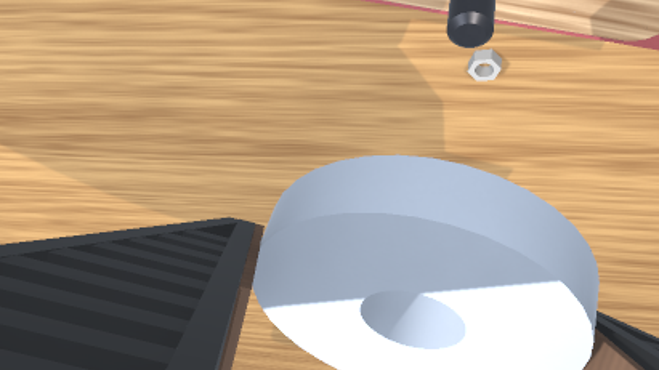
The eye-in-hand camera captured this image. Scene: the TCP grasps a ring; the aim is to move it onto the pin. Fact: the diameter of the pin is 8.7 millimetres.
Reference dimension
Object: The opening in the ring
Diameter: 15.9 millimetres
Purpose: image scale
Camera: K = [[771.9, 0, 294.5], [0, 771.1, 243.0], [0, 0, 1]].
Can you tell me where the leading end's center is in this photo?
(425, 266)
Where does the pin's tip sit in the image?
(469, 35)
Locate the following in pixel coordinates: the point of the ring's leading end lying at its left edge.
(272, 236)
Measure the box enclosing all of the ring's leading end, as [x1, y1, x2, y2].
[272, 153, 599, 350]
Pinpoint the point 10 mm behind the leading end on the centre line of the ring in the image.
(412, 320)
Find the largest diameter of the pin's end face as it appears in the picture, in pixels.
32 px
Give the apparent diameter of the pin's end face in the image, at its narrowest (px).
24 px
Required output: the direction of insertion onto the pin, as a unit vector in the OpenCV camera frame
[0.18, -0.83, 0.53]
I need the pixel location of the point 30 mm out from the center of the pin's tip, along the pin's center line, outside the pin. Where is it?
(458, 159)
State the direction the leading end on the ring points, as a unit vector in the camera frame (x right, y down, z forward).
[0.29, -0.79, 0.54]
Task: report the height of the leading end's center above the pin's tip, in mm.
50.0 mm
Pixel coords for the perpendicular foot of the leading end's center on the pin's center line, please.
(450, 261)
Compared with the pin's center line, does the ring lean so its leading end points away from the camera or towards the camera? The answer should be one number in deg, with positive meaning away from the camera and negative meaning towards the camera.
3
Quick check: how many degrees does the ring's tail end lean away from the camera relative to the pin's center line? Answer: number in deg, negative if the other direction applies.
-3
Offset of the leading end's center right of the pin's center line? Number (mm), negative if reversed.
-3.6
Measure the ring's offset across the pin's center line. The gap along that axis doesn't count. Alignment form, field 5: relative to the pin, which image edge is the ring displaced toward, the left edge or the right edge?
Left edge
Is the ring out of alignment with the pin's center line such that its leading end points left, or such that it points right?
Right
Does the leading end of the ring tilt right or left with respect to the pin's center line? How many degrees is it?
Right, 6°
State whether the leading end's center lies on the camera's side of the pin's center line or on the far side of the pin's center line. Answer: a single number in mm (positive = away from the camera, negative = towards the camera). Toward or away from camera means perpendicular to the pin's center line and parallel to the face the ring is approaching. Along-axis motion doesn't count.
2.0
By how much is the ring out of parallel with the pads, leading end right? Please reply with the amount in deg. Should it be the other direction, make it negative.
7
